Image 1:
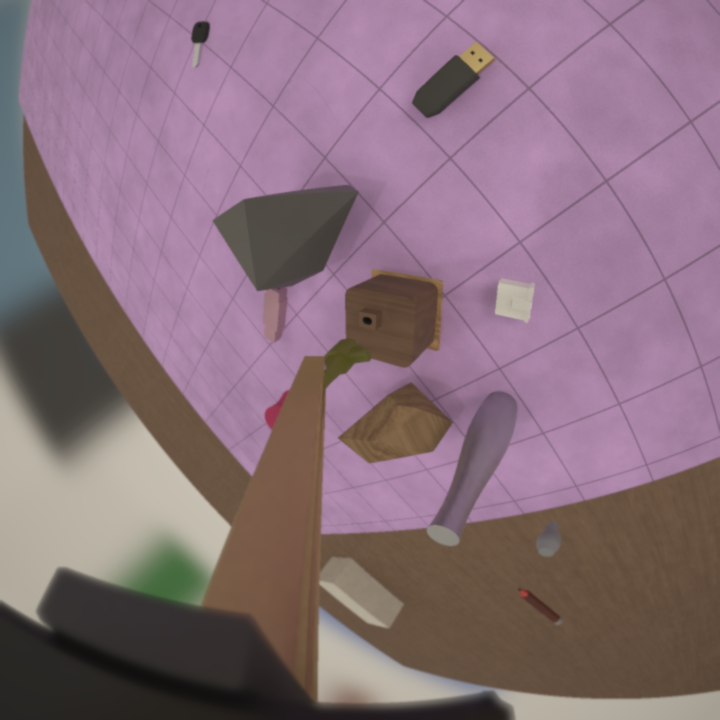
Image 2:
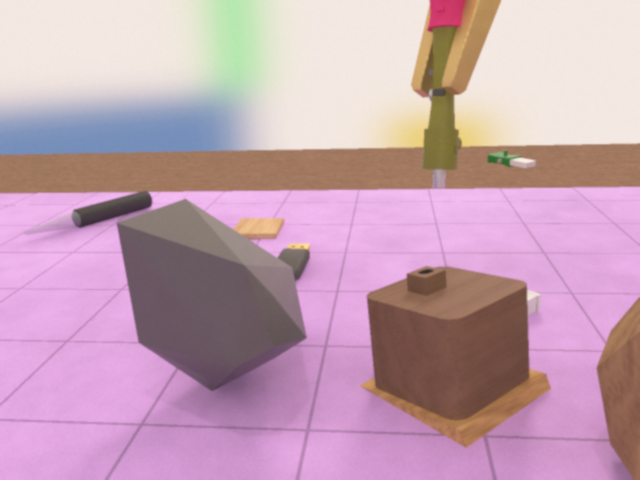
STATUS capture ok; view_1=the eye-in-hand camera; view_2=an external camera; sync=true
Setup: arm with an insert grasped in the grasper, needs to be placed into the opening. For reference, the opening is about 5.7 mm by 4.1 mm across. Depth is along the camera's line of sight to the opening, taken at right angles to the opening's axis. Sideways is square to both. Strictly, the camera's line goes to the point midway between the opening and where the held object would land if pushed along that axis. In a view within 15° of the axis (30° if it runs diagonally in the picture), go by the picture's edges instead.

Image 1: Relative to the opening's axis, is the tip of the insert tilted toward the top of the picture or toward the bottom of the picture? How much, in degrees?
up, 6°

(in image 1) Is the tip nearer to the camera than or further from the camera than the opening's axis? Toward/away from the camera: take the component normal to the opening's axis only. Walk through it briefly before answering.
Image 1: tip at (354, 344), opening at (367, 320)
Image 2: tip at (438, 188), opening at (425, 271)
Let g be the gap along the axis, d the offset away from image 1's camera, and s the offset downward in image 1
s ≈ 5.9 mm
In image 1 it looks 10.6 mm out along the axis: 0.6 g + 0.8 d - 0.02 s = 10.6
In image 2 it looks 27.7 mm out along the axis: 0.95 g - 0.3 d - 0.01 s = 27.7
Solving: g = 27.0 mm, d = -6.9 mm
So: nearer

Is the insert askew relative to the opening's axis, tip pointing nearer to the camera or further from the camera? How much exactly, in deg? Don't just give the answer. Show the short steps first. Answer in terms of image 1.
If it were straight, the insert would be seen about 41° from end-on
It's seen about 34° from end-on
Its tail end leans 41 - 34 = 7° nearer to the camera, so its tip points further from the camera
So: further, 7°
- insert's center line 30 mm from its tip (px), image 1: (324, 375)
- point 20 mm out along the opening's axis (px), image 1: (346, 334)
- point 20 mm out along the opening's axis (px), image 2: (421, 213)
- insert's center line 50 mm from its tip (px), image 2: (446, 34)
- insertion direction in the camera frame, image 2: [0.11, 0.97, 0.24]
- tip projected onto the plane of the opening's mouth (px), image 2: (443, 264)
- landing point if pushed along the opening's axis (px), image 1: (382, 324)

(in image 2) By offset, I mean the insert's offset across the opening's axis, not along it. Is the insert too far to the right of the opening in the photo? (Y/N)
Y

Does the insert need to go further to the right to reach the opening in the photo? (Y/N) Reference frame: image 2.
N

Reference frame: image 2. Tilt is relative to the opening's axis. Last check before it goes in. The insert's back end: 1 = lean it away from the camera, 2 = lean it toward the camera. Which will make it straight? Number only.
2

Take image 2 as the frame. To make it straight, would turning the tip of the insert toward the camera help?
No
